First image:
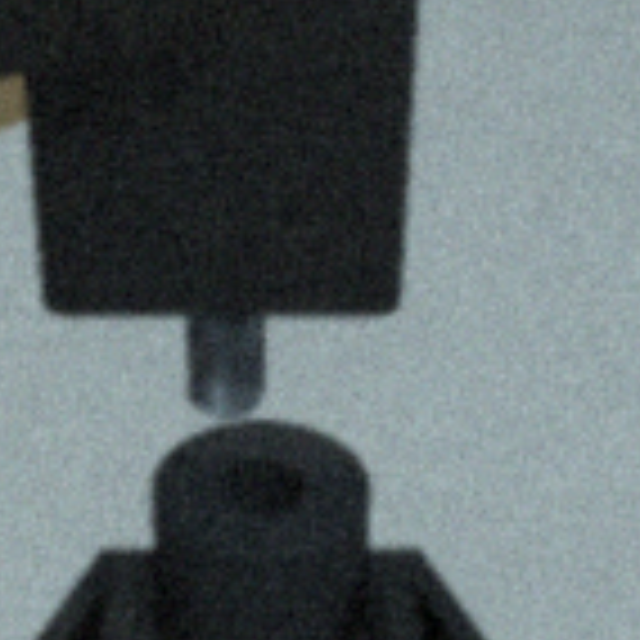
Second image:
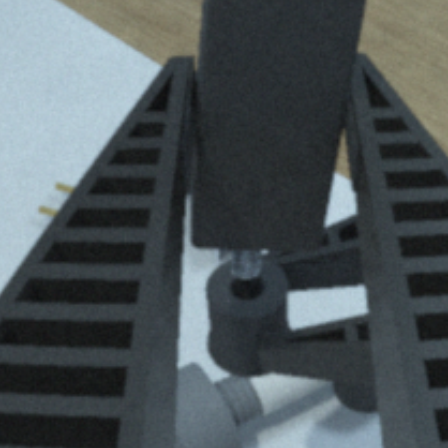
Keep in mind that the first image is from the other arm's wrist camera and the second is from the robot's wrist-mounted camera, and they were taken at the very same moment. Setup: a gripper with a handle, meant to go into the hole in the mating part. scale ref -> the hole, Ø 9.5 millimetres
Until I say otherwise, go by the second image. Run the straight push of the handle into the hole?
Not yet. Swing the handle's rear end 7 degrees left, pivoting on its tip. Shift the handle 0.35 cm away from the camera. Then slide it straight in.
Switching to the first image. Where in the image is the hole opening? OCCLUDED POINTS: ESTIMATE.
[260, 483]
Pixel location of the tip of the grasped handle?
[226, 394]
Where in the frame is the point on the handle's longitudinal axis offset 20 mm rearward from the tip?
[224, 236]
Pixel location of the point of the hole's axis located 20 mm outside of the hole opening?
[260, 323]
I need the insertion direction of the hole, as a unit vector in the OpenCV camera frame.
[-0.02, 0.77, 0.64]
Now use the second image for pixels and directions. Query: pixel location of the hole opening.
[246, 286]
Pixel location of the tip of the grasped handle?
[245, 268]
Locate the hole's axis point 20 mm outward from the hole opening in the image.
[243, 236]
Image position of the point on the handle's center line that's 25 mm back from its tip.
[253, 200]
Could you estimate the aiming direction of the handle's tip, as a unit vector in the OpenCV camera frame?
[-0.13, 0.84, 0.53]
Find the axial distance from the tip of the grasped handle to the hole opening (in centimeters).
1.14
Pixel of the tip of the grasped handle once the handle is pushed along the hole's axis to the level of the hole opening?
[247, 295]
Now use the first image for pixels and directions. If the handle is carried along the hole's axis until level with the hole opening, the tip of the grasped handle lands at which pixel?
[227, 483]
